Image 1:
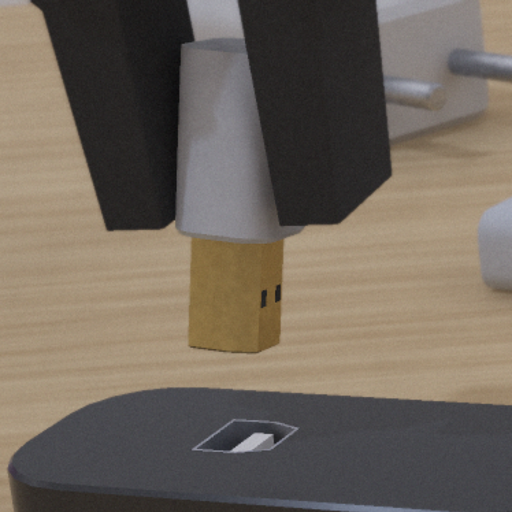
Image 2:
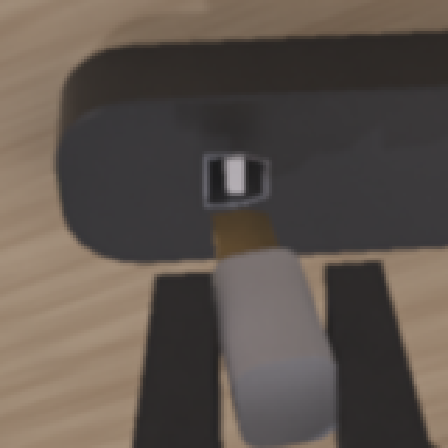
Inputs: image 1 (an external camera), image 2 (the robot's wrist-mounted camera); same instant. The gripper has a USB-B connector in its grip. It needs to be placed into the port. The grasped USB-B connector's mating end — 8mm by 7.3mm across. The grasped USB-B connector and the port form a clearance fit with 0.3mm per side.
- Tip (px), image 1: (236, 345)
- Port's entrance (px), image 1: (248, 437)
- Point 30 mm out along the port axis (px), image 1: (214, 162)
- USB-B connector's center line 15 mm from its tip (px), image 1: (241, 203)
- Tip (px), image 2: (241, 233)
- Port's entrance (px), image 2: (236, 180)
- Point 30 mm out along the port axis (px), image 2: (253, 352)
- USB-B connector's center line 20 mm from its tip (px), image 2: (269, 334)
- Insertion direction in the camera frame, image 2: [-0.07, -0.67, 0.74]
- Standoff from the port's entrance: 10 mm
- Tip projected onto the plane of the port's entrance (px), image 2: (236, 180)
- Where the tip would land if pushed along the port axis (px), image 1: (248, 437)
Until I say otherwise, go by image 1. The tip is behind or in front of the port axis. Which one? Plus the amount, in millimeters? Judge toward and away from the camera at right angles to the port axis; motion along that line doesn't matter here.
0 mm
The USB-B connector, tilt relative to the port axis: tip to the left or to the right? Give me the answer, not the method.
Left
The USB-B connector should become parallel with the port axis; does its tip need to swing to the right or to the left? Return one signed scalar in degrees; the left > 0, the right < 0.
-9
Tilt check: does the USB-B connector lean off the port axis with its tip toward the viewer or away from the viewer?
Toward
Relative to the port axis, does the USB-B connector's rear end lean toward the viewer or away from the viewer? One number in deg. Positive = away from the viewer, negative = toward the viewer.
5
